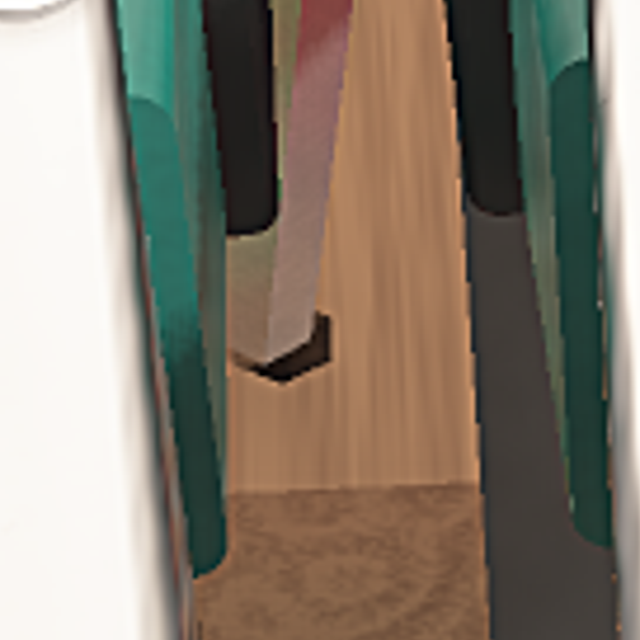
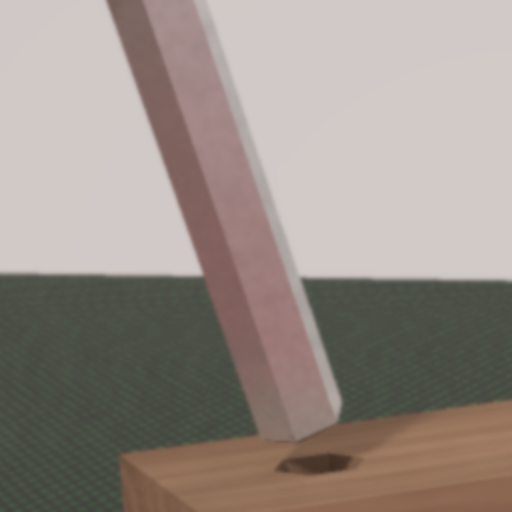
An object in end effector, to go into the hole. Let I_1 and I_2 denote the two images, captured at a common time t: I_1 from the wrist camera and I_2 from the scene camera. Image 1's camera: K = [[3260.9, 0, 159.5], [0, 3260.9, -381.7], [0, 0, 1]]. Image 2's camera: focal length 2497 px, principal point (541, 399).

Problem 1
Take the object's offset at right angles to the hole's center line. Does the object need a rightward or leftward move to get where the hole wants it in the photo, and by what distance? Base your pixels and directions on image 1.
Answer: Rightward, 1.2 mm
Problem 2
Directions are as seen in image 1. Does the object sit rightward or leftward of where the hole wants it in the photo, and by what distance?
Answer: Leftward, 1.2 mm
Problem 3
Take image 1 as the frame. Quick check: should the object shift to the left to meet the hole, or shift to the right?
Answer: It should shift to the right.
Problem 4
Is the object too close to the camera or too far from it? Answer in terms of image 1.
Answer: Too close
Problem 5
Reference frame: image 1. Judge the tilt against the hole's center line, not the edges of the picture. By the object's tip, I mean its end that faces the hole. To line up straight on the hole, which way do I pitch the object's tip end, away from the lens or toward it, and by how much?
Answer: Toward the lens, 17.5°
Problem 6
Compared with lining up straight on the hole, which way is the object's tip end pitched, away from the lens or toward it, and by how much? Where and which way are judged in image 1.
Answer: Away from the lens, 17.5°
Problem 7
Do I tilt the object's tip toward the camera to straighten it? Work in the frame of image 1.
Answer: Yes.
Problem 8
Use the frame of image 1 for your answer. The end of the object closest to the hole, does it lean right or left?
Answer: It leans left.
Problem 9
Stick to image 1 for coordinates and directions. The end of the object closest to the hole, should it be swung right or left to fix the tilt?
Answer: It should be swung right.
